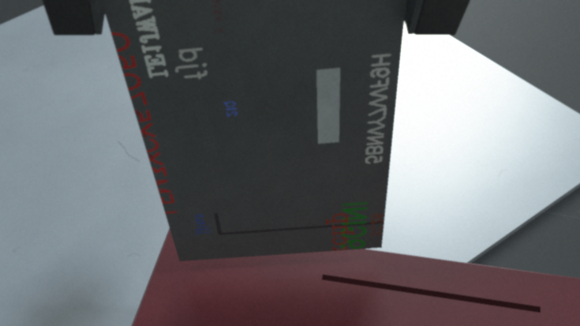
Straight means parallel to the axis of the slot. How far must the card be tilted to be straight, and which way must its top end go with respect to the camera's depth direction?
3 degrees, top end away from the camera
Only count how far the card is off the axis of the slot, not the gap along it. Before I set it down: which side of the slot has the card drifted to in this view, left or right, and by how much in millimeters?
Left, 38.9 millimeters
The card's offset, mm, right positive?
-38.9 mm
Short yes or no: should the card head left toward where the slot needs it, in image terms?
No
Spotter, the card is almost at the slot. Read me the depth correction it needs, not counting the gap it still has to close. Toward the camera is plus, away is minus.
+5.1 mm
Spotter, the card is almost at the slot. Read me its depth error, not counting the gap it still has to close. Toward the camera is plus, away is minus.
-5.1 mm
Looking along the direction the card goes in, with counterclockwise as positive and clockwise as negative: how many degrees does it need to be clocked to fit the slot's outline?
-15°
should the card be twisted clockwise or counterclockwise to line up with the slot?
clockwise
